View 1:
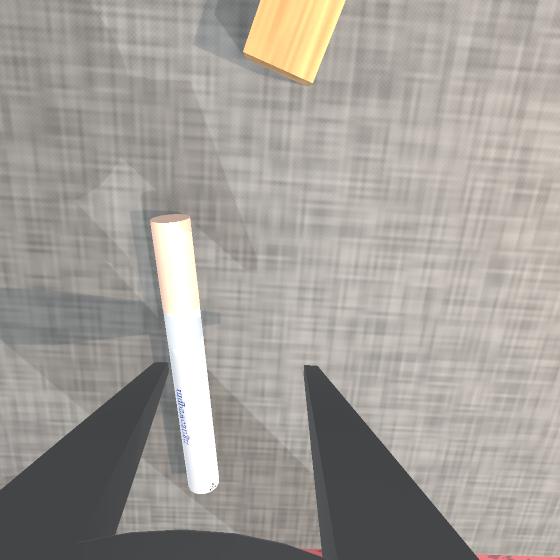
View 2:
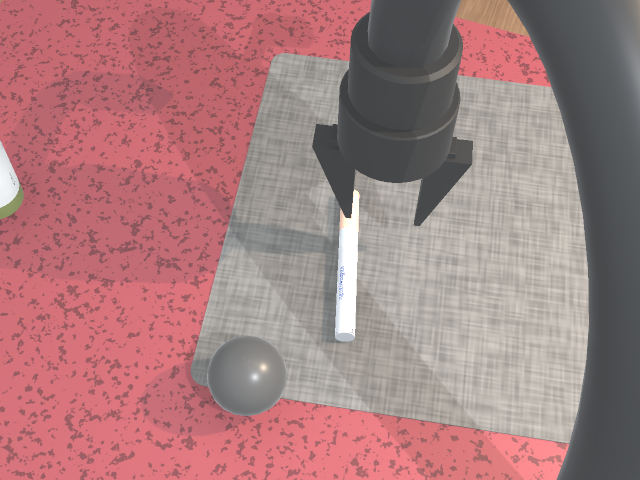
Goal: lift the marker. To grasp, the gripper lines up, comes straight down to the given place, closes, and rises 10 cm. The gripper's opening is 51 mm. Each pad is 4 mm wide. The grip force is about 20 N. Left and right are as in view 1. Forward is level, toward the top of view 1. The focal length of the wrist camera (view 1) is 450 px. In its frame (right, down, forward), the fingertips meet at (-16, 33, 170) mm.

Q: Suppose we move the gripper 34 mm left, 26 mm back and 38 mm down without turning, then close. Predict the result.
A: It's held firmly, and lifts cleanly.
